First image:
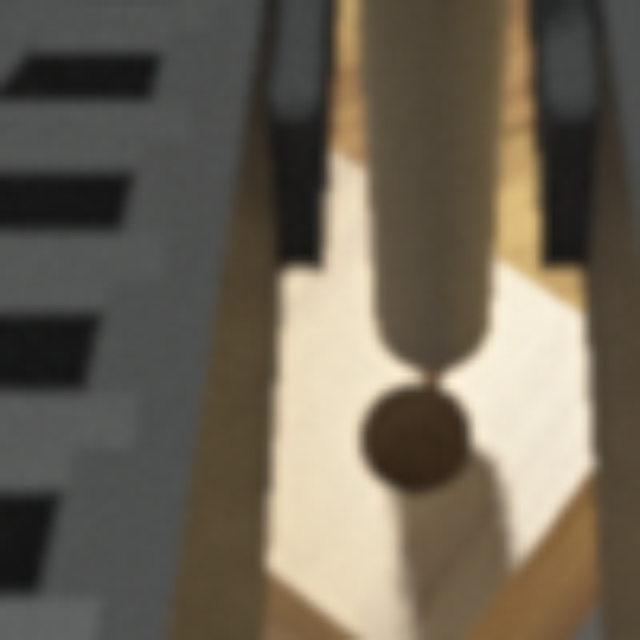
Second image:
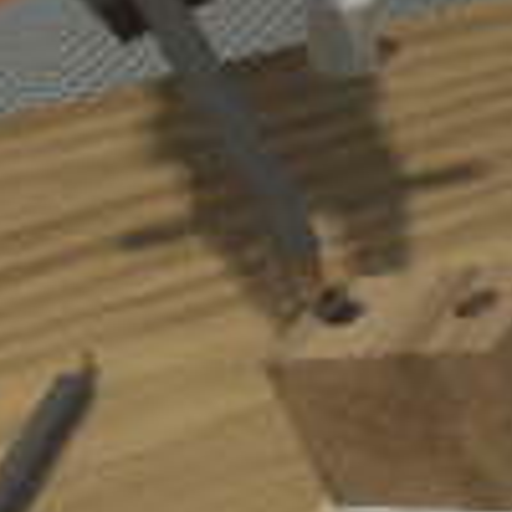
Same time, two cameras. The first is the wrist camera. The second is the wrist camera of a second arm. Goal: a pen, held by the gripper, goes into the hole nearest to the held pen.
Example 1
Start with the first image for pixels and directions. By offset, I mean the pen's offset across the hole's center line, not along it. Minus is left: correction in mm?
-2.3 mm

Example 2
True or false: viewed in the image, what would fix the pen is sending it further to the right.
False

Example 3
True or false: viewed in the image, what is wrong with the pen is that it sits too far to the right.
True

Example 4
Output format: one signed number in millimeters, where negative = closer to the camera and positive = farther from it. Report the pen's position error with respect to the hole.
2.2

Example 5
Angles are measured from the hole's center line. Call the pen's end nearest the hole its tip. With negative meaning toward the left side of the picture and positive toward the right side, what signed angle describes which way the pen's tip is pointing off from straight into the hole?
-4°

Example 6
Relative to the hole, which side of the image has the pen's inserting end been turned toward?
Left

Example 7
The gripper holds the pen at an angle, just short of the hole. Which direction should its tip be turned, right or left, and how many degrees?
Right, 4 degrees
